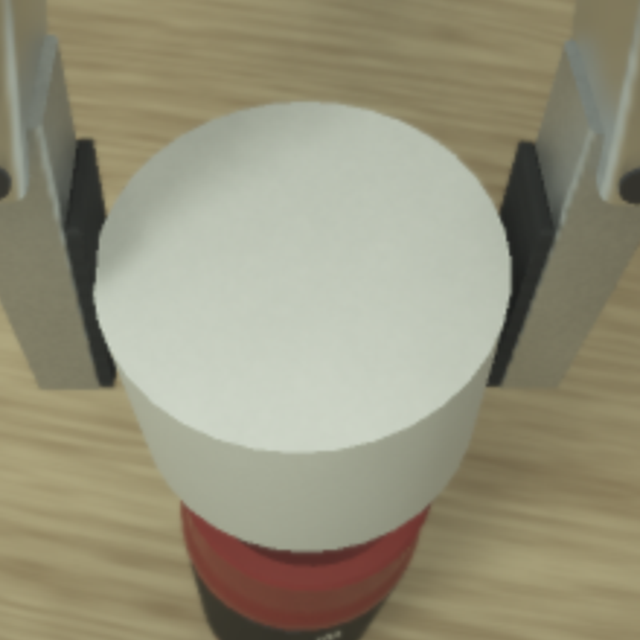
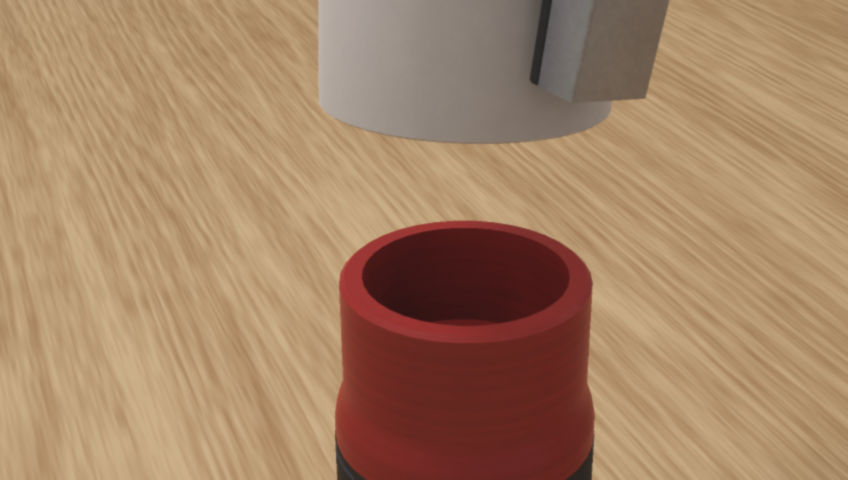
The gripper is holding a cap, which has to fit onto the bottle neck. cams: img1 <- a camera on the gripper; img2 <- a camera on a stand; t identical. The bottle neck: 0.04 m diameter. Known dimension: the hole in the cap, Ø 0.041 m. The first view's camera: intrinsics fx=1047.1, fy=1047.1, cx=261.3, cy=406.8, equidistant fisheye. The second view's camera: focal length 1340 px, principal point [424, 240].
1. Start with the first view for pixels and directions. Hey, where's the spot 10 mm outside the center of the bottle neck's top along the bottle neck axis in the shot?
[312, 441]
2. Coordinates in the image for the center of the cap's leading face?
[308, 390]
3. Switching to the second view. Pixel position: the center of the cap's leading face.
[464, 102]
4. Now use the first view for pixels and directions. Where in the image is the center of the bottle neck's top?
[309, 462]
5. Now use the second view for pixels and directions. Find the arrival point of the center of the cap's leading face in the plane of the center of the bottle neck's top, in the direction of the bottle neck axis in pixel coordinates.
[463, 268]
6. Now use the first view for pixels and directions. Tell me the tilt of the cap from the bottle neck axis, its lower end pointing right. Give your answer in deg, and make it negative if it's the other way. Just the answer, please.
5
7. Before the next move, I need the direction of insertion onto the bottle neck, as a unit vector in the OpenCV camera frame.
[-0.01, 0.36, 0.93]
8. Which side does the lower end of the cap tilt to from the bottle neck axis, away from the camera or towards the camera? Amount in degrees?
towards, 4°
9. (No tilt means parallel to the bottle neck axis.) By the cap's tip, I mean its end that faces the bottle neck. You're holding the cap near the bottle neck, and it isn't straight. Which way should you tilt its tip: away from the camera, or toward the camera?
away
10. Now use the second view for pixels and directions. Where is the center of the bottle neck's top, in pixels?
[465, 273]
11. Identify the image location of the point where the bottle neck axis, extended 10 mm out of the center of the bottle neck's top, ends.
[466, 216]
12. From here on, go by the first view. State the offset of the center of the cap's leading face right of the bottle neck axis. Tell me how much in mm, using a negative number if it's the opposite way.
-1.6
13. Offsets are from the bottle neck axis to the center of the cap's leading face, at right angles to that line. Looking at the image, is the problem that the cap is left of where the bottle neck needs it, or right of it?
It's left of it.
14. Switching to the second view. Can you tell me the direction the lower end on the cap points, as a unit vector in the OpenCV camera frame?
[-0.02, 0.93, 0.36]
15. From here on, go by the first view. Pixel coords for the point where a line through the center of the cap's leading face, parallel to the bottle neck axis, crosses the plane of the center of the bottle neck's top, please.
[299, 459]
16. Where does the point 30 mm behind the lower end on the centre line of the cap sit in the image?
[301, 262]
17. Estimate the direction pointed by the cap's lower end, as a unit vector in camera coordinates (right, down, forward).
[0.06, 0.43, 0.90]
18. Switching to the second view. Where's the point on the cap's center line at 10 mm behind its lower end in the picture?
[466, 36]
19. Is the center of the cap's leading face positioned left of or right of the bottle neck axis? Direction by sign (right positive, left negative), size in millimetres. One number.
-0.4
